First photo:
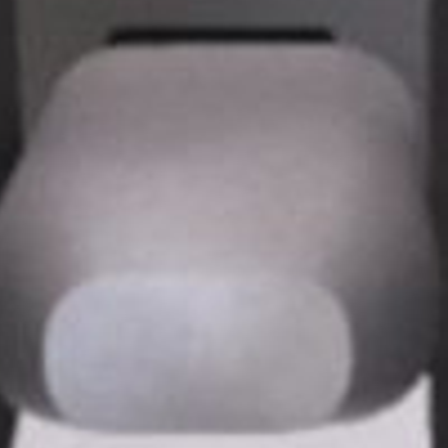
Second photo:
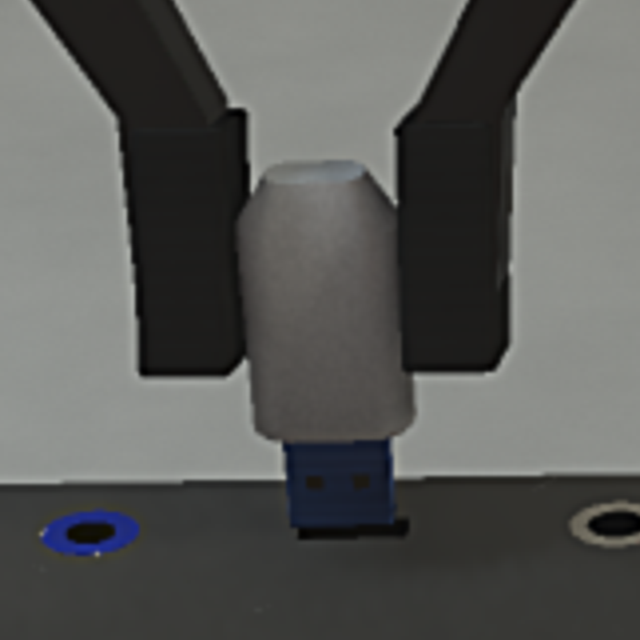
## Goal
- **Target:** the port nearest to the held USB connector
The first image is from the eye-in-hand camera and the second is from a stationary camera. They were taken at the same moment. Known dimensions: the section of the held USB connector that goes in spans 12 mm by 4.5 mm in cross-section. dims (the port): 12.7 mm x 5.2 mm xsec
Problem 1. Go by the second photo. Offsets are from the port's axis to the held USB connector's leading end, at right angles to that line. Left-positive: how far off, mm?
1.1 mm
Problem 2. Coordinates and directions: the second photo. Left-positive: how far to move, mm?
-1.1 mm
